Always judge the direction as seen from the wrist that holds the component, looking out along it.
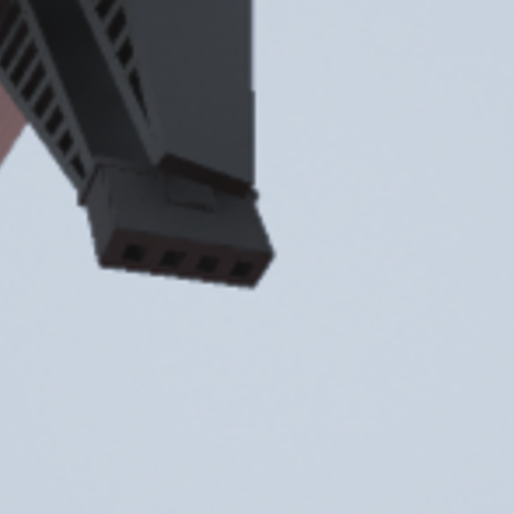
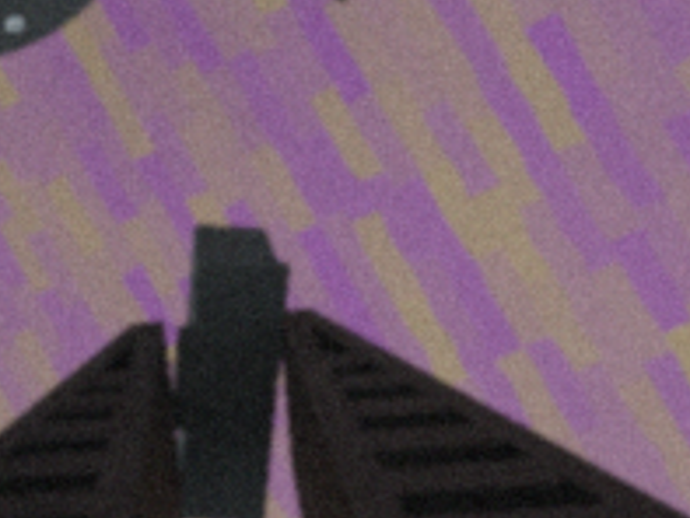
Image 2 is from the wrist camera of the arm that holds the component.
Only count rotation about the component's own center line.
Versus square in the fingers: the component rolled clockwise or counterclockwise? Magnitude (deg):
clockwise, 10°

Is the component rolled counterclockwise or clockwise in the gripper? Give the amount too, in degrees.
clockwise, 10°
